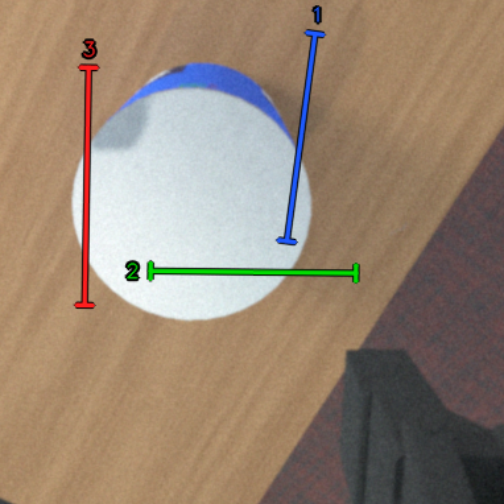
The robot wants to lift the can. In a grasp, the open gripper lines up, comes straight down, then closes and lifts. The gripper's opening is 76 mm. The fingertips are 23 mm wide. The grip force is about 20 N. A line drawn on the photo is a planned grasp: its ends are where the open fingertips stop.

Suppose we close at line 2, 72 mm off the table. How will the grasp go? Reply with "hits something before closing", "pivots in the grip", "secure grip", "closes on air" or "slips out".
hits something before closing
